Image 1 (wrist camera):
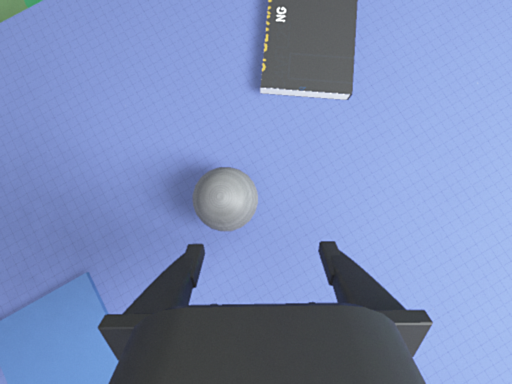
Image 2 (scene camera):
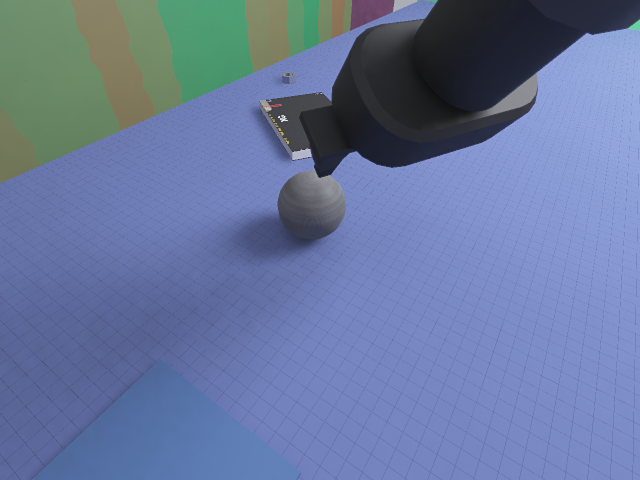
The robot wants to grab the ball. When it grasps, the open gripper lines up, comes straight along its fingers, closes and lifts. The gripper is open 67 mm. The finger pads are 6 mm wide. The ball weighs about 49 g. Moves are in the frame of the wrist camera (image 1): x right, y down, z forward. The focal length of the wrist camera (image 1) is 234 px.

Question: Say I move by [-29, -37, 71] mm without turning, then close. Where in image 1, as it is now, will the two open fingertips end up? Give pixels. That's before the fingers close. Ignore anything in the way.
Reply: [189, 188] and [264, 186]

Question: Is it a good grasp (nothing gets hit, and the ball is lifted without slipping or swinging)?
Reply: Yes
